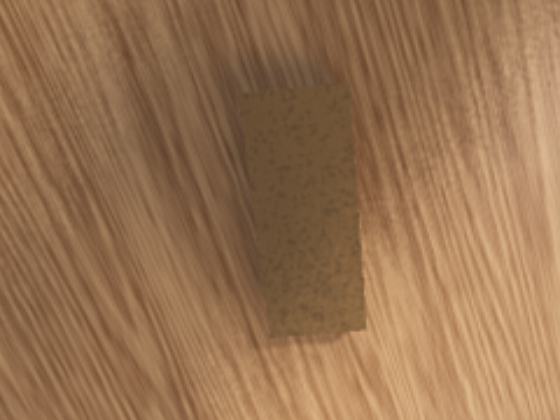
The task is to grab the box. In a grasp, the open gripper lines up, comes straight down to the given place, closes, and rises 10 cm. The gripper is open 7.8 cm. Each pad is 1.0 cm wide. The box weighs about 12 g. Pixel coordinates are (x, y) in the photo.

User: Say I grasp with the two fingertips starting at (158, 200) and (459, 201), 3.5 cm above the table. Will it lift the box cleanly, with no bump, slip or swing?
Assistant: No
